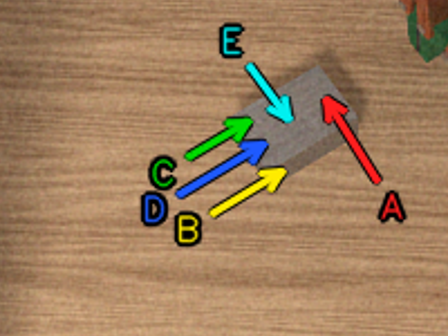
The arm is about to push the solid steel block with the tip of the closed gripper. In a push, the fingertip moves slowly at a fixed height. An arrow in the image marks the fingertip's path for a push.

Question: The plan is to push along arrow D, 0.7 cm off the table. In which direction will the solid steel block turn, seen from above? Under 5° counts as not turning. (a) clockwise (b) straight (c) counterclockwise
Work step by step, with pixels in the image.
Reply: The push goes from (179, 194) to (263, 144).
In the image, it goes mostly right.
The center of mass is at (294, 126).
The push's line passes through the center of mass.
Pushing right, through the center of mass, slides it with almost no turn.
Answer: b
